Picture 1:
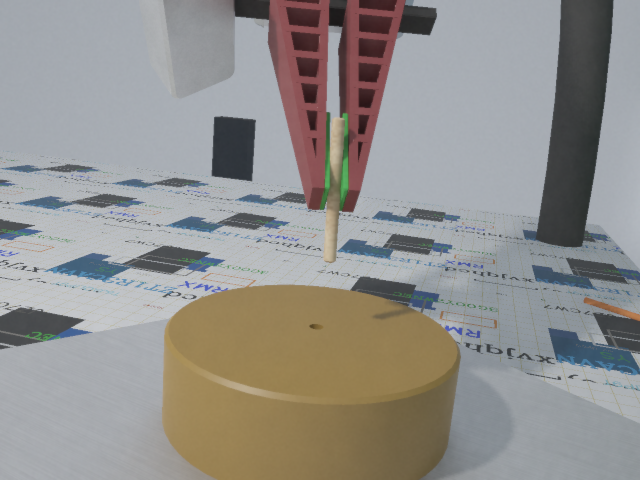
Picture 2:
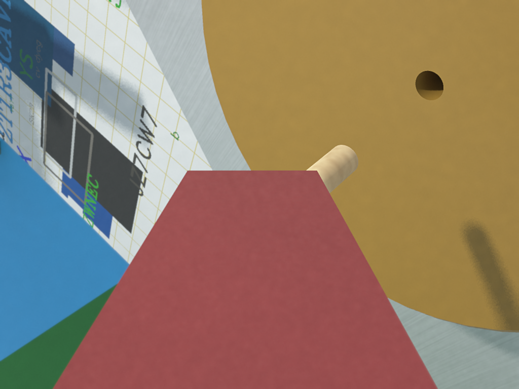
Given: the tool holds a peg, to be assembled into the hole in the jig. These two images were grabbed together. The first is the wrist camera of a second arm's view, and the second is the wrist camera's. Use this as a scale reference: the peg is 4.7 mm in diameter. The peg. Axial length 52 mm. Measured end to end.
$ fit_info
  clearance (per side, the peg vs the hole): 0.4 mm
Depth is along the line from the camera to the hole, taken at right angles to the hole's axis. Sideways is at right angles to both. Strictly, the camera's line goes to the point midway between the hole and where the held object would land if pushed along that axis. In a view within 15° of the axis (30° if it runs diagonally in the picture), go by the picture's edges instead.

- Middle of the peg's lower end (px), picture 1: (329,261)
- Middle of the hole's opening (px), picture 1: (316,326)
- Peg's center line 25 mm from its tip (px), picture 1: (333,194)
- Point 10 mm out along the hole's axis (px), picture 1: (318,301)
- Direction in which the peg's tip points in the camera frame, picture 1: [-0.06, 0.99, 0.15]
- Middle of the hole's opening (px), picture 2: (429,85)
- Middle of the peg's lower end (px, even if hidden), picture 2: (346,157)
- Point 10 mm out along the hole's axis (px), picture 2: (400,105)
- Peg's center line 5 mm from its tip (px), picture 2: (330,171)
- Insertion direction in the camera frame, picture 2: [0.64, -0.43, 0.63]
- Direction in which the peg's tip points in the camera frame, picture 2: [0.57, -0.45, 0.68]
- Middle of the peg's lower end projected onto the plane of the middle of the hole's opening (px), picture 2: (427,100)
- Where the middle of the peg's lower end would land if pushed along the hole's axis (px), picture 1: (323,326)
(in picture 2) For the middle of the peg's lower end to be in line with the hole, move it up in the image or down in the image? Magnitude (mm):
1.9 mm up
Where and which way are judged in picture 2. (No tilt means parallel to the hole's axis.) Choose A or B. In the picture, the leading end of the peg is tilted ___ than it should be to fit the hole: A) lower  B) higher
B
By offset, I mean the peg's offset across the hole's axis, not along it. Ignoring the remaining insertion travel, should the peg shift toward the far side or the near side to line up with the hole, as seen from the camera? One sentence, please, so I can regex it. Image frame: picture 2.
It should shift toward the near side.
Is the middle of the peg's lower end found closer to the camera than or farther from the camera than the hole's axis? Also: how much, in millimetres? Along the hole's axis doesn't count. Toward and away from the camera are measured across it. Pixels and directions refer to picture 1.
0.4 mm farther
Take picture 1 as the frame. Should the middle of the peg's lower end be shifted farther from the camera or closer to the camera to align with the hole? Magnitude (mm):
0.4 mm closer
